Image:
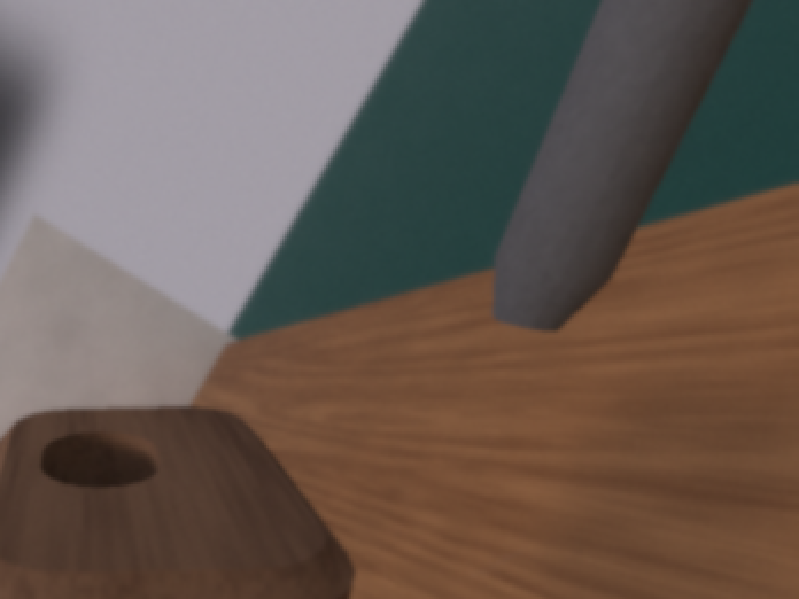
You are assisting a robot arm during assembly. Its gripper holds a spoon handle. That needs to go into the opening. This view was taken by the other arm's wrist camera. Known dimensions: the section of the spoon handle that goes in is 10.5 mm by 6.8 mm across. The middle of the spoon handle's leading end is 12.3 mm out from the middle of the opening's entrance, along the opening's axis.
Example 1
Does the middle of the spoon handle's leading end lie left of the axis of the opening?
no
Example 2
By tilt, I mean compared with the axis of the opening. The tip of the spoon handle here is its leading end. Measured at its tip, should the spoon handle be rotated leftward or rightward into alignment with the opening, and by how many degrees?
Rightward, 9°
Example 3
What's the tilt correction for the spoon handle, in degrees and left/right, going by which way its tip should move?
9° right
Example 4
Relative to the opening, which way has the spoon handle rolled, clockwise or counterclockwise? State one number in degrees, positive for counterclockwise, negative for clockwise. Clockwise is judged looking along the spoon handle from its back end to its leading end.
-24
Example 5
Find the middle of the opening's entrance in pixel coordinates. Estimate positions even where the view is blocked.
(100, 456)
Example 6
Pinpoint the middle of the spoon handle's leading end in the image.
(523, 322)
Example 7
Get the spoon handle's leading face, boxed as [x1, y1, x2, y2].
[492, 314, 557, 332]
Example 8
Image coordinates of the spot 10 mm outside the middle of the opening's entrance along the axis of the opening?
(99, 347)
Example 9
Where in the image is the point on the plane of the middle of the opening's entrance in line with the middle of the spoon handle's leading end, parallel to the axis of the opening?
(480, 474)
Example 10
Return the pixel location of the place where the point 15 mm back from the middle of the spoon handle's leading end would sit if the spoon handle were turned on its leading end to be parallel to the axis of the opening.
(592, 82)
